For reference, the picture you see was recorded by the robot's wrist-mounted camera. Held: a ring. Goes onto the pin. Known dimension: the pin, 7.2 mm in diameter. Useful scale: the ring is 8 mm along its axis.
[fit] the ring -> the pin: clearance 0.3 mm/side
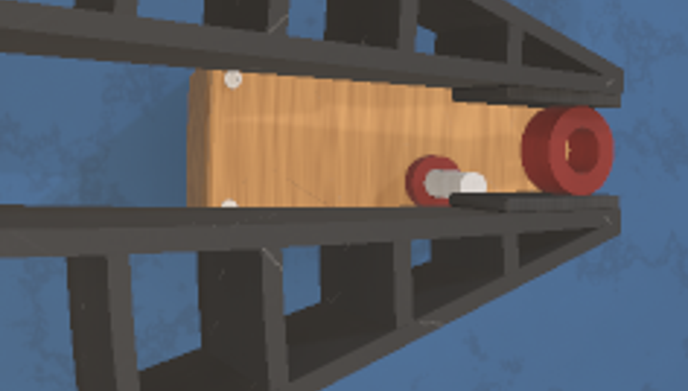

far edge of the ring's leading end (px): [583, 152]
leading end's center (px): [552, 150]
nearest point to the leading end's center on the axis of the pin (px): [610, 200]
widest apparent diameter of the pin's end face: 29 px
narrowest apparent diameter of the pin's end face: 26 px
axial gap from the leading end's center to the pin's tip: 68 mm
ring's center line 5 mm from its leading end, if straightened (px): [565, 150]
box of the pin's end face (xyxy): [460, 172, 486, 201]
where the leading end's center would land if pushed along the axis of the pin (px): [429, 149]
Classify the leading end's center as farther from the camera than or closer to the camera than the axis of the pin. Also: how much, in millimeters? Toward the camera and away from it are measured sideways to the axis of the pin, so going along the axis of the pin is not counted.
closer, 12 mm
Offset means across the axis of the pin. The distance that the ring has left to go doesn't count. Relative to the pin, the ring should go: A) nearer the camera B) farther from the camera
B
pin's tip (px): [473, 187]
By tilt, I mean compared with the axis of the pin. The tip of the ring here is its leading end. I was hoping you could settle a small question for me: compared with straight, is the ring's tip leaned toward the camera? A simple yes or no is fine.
Yes
